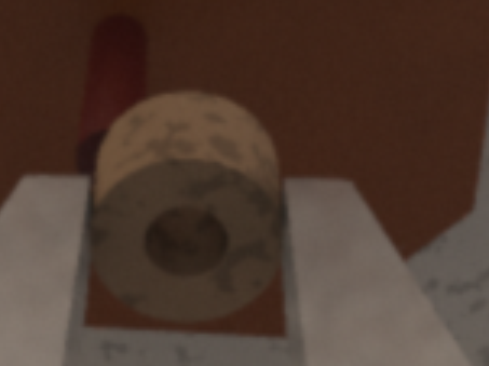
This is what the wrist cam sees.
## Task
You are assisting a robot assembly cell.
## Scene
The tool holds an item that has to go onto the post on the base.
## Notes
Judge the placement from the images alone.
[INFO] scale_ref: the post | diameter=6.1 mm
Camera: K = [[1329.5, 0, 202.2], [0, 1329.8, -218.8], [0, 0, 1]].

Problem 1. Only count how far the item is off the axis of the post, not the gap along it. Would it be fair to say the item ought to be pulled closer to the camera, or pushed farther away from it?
pushed
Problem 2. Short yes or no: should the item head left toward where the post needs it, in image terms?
Yes
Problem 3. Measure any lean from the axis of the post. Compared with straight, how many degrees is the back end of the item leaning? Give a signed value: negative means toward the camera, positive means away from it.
+4°
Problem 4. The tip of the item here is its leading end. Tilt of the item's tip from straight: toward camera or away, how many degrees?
Toward, 4°
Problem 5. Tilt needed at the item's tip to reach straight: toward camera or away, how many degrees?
Away, 4°
